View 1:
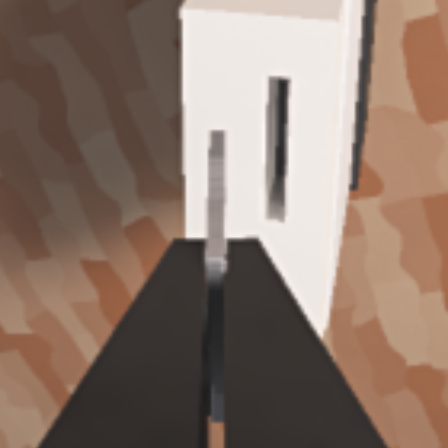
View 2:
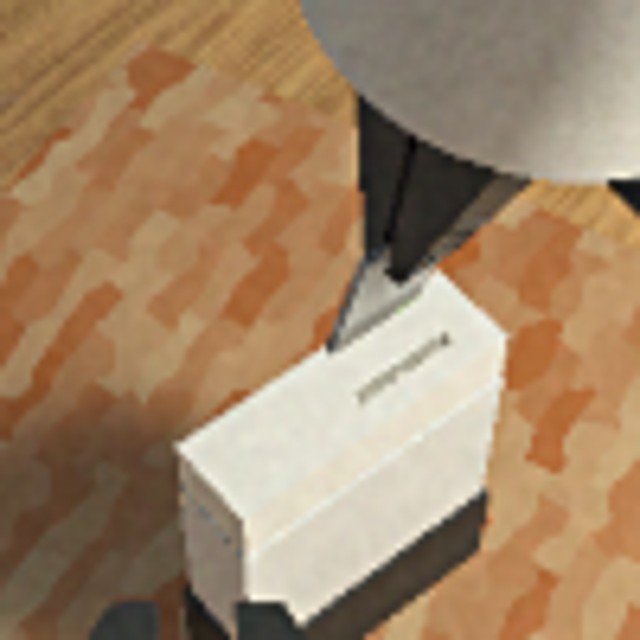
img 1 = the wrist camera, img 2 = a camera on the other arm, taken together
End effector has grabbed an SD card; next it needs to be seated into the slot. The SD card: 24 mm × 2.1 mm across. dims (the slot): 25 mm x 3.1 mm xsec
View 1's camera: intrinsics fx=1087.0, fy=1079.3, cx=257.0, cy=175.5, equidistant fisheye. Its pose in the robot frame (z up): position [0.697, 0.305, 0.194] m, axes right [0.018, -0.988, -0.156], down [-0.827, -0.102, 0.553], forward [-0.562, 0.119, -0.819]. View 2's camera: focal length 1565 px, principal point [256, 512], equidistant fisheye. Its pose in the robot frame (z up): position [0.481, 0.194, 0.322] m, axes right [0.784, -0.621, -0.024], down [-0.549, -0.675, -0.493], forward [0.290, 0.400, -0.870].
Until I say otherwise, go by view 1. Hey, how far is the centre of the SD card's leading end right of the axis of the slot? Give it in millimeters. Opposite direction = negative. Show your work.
Leading end at [219, 206], slot at [275, 153]
Gap along the axis ≈ 10.3 mm
Pushed straight in, it lands at [232, 166]
Its miss has a component of 37.7 px left
Scale that way ≈ 6.86 px/mm
Offset = 37.7 / 6.86 = 5.5 mm
Final answer: -5.5
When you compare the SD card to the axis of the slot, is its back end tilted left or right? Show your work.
Leading end at [219, 206]
30 mm back along its center line: [218, 335]
If it were straight, that would be at [172, 351]
The difference has a component of 39.0 px right
At about 8.56 px/mm, that's 39.0 / 8.56 = 4.6 mm
Its back end leans asin(4.6 / 30) = 9° that way, so its leading end points left
Final answer: Right
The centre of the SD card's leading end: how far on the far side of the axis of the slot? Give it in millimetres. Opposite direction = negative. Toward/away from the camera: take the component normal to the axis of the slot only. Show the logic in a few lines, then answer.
View 1: leading end at [219, 206], slot at [275, 153]
View 2: leading end at [372, 324], slot at [401, 366]
Let g be the gap along the axis, d the offset away from view 1's camera, and s the offset to the right in view 1
s ≈ -5.5 mm
In view 1 it looks 9.1 mm out along the axis: 0.55 g + 0.83 d + 0.03 s = 9.1
In view 2 it looks 7.7 mm out along the axis: 0.57 g - 0.45 d - 0.69 s = 7.7
Solving: g = 10.3 mm, d = 4.3 mm
Final answer: 4.3
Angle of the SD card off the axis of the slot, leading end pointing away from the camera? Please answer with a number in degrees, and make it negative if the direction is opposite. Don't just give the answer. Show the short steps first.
If it were straight, the SD card would be seen about 37° from end-on
It's seen about 30° from end-on
Its back end leans 37 - 30 = 7° towards the camera, so its leading end points away from the camera
Final answer: 7
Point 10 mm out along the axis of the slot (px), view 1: [264, 192]
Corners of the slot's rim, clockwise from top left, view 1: [266, 77], [288, 79], [283, 223], [262, 221]
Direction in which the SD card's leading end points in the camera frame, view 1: [-0.02, -0.48, 0.88]
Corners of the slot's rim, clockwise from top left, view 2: [349, 393], [442, 330], [452, 339], [359, 403]
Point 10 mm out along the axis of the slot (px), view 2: [404, 337]
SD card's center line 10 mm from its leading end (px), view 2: [383, 297]
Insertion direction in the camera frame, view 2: [0.02, 0.49, 0.87]
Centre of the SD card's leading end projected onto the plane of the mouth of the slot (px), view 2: [370, 354]
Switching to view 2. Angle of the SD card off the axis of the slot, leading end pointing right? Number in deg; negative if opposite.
-11
